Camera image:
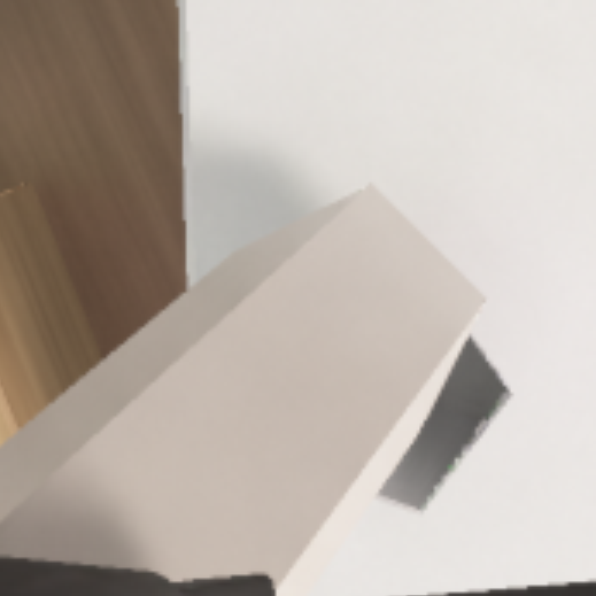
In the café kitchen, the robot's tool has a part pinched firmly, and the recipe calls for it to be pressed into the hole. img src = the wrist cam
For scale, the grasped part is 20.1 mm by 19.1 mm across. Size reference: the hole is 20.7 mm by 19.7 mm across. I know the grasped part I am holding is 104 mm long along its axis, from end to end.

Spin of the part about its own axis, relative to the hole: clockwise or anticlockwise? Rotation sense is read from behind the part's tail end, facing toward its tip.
Anticlockwise
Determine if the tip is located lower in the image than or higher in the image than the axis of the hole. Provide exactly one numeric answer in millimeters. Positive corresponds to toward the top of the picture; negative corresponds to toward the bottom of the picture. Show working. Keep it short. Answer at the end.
Tip at [355, 314], hole at [377, 387]
Gap along the axis ≈ 8.8 mm
Pushed straight in, it lands at [380, 290]
Its miss has a component of 96.4 px toward the top of the picture
Scale that way ≈ 12.01 px/mm
Offset = 96.4 / 12.01 = 8.0 mm
So: 8.0
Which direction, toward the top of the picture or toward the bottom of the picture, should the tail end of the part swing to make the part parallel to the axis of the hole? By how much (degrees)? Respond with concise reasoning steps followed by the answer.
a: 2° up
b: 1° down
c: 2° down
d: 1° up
Tip at [355, 314]
50 mm back along its center line: [168, 521]
If it were straight, that would be at [164, 495]
The difference has a component of 26.2 px toward the bottom of the picture
At about 16.26 px/mm, that's 26.2 / 16.26 = 1.6 mm
Its tail end leans asin(1.6 / 50) = 2° that way, so its tip points toward the top of the picture
So: a
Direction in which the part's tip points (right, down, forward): [0.15, -0.29, 0.95]
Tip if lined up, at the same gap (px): [352, 414]
